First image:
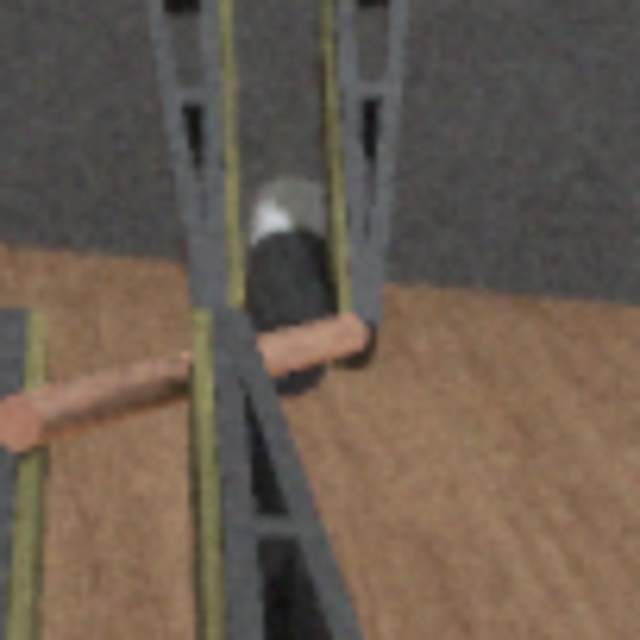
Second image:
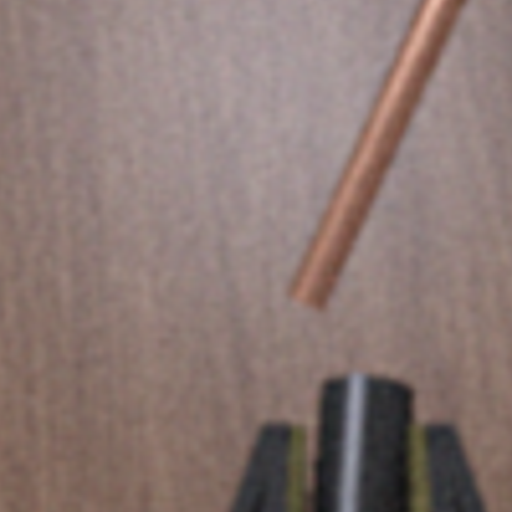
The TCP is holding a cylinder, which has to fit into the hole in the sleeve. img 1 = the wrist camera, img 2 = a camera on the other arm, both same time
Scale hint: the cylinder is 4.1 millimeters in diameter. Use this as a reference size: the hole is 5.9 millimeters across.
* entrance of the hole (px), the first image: (284, 358)
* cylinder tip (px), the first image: (348, 333)
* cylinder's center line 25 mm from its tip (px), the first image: (252, 359)
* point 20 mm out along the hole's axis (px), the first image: (279, 455)
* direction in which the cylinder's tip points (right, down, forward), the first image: [0.47, -0.07, 0.88]
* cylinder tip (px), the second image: (304, 303)
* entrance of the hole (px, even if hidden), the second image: (367, 389)
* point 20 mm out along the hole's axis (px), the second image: (380, 212)
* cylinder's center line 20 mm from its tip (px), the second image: (387, 121)
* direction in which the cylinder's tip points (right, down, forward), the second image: [-0.42, 0.91, 0.08]
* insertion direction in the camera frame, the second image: [-0.07, 0.95, -0.31]
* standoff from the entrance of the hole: 7 mm
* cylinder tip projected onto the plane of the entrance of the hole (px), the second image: (299, 365)
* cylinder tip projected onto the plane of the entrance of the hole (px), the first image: (347, 304)
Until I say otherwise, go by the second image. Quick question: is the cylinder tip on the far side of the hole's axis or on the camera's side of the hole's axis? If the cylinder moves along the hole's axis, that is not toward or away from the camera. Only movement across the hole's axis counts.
camera's side
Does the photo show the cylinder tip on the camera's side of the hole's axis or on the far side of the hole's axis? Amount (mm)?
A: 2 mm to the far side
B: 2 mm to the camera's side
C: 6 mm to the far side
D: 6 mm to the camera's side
D
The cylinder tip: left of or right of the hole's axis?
left
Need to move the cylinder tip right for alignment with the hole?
yes
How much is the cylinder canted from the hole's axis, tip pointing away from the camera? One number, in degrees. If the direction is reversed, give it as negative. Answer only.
+23
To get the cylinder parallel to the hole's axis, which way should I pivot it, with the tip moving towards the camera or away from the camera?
towards
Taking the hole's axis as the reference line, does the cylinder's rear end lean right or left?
right
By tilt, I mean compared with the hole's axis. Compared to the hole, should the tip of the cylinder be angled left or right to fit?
Right.
